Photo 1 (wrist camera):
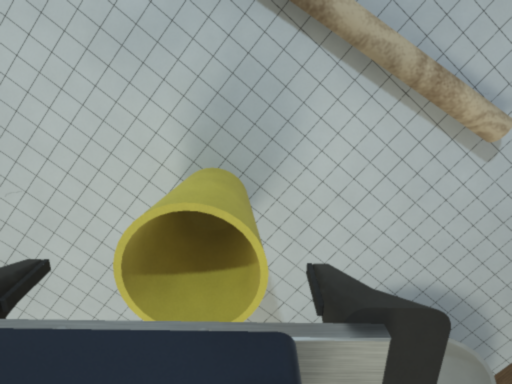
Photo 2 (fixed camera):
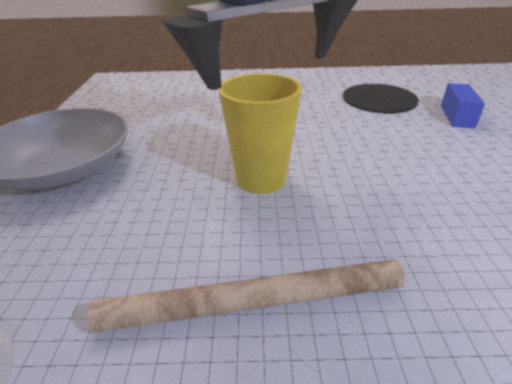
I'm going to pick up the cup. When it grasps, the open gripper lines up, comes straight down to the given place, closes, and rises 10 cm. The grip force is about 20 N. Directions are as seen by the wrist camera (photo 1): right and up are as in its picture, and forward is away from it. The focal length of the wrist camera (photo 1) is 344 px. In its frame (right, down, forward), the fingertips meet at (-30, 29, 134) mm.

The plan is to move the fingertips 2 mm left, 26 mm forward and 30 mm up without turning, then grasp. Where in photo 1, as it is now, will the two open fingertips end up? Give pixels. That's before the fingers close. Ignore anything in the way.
(80, 188) and (293, 191)

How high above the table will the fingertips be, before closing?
73 mm

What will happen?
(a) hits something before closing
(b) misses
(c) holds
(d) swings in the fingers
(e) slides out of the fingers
e

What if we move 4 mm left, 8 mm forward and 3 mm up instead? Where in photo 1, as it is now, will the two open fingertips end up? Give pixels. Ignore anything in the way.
(52, 252) and (294, 255)

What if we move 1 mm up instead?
(50, 262) and (306, 266)

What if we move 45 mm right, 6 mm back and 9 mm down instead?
(162, 291) and (428, 295)

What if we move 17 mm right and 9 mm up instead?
(93, 241) and (348, 245)

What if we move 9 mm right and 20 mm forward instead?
(96, 254) and (318, 258)

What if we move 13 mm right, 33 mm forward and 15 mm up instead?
(119, 219) and (323, 222)
